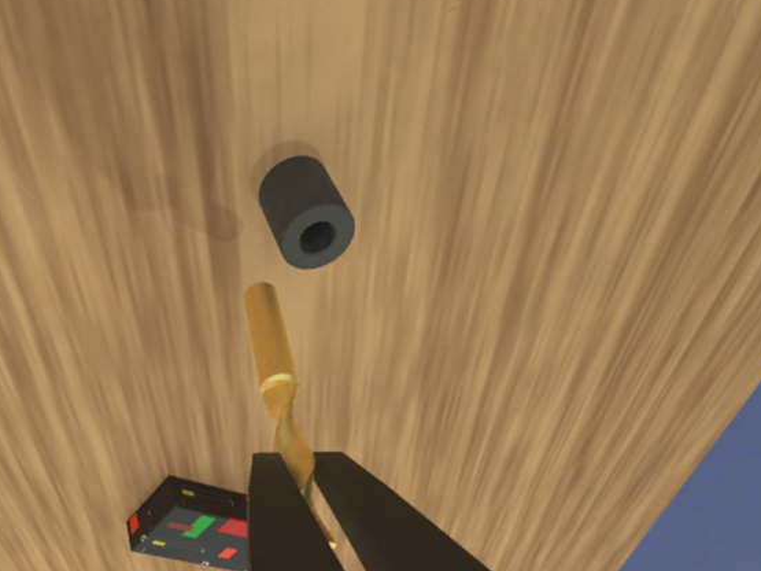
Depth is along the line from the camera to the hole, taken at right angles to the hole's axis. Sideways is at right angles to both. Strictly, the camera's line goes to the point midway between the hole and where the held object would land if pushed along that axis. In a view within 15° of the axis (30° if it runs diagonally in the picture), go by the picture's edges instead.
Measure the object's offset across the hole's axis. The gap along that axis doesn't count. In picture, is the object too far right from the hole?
No
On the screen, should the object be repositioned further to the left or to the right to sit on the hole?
It should be repositioned further to the right.
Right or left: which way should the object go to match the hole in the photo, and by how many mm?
Right, 20 mm
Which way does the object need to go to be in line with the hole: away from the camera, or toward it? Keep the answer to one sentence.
It needs to go toward the camera.
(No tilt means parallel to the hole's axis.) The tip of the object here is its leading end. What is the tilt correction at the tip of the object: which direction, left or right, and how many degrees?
Left, 6°
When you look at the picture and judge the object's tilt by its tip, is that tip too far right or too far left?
The tip is too far right.
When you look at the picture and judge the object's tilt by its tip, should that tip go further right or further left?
The tip should go further left.
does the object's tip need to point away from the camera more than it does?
no
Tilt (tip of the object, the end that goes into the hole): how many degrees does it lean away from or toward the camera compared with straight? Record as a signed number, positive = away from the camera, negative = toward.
3°
